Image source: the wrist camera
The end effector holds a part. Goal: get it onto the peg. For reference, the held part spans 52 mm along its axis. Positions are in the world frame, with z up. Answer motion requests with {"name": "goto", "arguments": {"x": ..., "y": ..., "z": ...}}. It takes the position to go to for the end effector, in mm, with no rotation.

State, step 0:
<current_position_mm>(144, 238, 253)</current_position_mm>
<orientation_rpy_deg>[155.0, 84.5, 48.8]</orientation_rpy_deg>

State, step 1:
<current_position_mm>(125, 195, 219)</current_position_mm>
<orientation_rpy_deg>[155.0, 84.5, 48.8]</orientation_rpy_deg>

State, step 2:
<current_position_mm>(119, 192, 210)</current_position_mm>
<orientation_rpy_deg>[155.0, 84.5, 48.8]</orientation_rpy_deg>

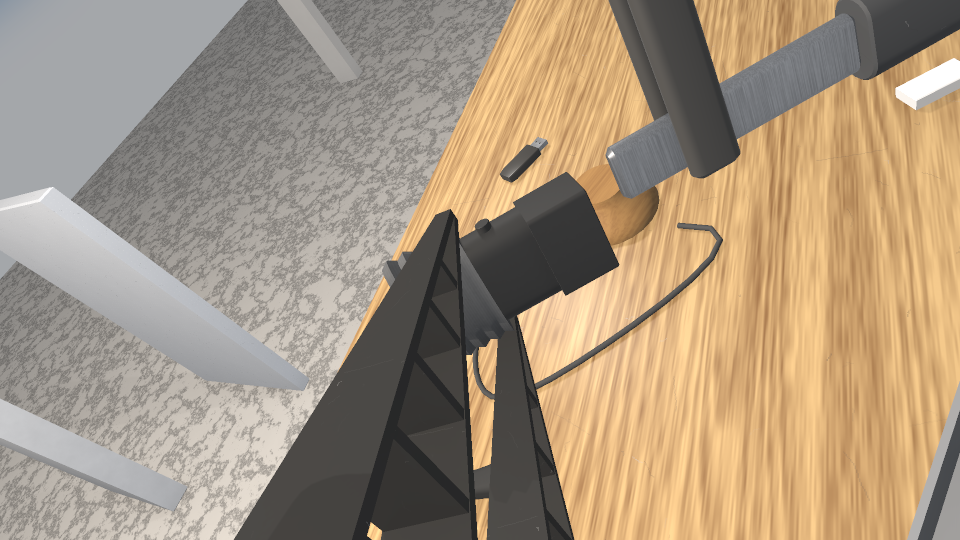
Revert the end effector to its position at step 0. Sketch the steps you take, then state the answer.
Now at (119, 192, 210)
Move by (25, 46, 43)
x: 119 + 25 = 144
y: 192 + 46 = 238
z: 210 + 43 = 253
Answer: {"name": "goto", "arguments": {"x": 144, "y": 238, "z": 253}}
